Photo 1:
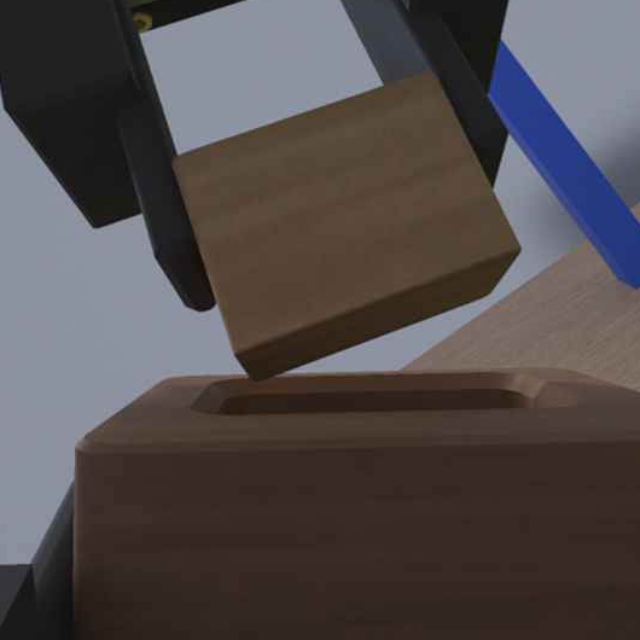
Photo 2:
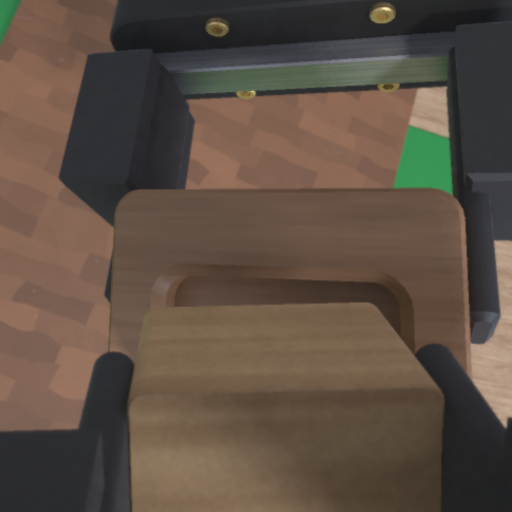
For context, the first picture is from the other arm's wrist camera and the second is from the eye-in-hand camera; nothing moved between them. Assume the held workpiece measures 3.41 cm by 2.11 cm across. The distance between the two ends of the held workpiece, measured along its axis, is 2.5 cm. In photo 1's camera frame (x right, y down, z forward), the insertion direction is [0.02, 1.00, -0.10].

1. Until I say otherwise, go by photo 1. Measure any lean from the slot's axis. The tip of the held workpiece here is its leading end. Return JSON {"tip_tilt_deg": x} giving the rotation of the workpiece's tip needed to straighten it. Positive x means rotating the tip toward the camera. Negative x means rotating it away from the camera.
{"tip_tilt_deg": -15}
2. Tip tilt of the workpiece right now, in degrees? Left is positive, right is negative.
-20°
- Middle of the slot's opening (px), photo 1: (380, 389)
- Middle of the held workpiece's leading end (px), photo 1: (378, 321)
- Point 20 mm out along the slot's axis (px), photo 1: (375, 222)
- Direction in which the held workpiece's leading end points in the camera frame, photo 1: [0.35, 0.87, -0.35]
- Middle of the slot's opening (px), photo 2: (273, 362)
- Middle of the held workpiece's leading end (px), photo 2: (262, 374)
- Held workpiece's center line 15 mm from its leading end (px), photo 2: (275, 431)
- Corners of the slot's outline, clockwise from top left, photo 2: (162, 274), (399, 283), (404, 464), (156, 435)
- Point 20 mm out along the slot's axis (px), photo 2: (241, 386)
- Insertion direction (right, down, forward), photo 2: [0.31, 0.17, 0.94]
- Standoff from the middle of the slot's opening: 8.1 mm
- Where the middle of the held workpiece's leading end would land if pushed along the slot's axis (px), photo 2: (273, 365)
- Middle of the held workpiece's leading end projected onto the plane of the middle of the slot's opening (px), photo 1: (379, 389)
